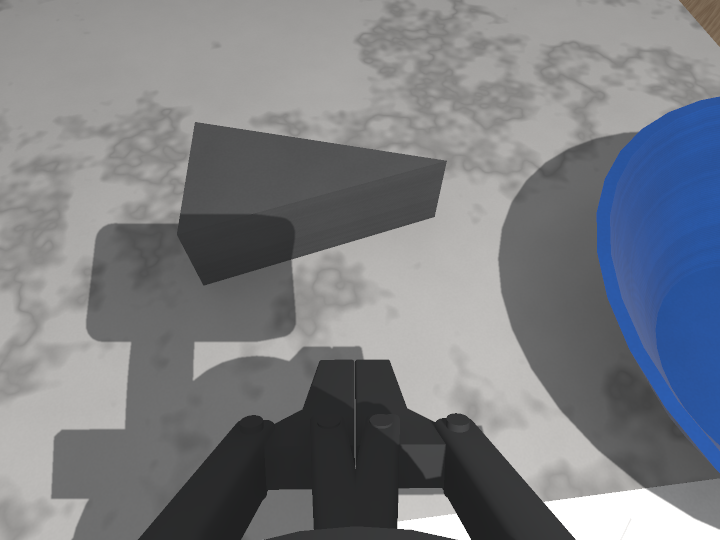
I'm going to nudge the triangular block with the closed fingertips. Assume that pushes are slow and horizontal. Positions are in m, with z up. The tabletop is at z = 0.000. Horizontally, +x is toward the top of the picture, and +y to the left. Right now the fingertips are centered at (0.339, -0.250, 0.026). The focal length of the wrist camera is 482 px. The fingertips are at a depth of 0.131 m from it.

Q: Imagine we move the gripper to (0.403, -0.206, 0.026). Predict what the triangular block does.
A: It slides, and turns clockwise by about 25° (seen from above).
